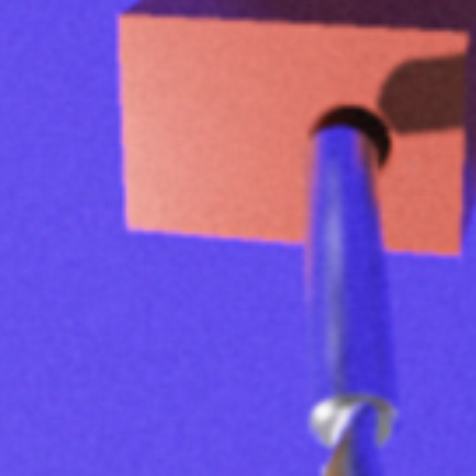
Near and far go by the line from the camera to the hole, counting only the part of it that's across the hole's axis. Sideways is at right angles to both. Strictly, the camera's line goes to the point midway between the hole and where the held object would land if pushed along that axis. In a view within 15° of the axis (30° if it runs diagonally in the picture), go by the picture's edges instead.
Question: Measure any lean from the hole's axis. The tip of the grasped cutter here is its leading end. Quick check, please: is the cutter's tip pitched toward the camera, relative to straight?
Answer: Yes

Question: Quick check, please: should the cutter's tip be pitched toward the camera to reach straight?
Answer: No

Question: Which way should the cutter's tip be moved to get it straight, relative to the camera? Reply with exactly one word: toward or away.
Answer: away

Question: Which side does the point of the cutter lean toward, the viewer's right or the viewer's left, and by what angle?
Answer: The viewer's left, 21°

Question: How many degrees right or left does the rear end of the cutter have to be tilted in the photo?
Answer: 21° left.

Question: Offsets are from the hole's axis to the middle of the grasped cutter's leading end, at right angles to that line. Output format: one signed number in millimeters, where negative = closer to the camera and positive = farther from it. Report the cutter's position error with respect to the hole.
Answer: -1.2

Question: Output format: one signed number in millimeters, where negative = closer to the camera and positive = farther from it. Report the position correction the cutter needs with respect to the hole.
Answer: 1.2
